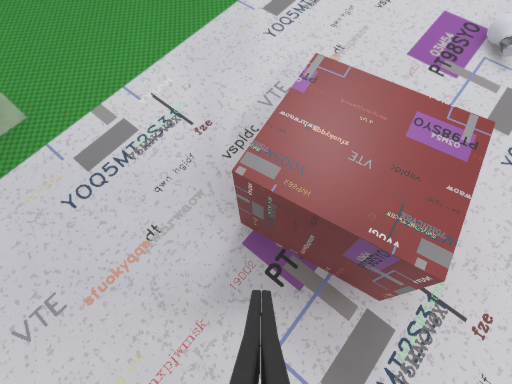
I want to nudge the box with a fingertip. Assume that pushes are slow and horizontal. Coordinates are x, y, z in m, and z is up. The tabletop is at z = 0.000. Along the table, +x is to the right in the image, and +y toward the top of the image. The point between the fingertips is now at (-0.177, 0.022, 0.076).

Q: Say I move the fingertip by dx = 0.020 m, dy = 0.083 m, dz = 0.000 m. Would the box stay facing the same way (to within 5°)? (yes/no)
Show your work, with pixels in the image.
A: The push goes from (261, 309) to (295, 152).
In the image, it goes mostly up.
The center of mass is at (348, 180). Projected to the push's height, it's at (364, 151).
The push's line passes left of the center of mass.
Pushing up, left of the center of mass, turns it clockwise.
Answer: no

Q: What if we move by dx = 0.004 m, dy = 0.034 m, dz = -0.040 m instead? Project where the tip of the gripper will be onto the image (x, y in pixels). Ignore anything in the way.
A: (267, 256)
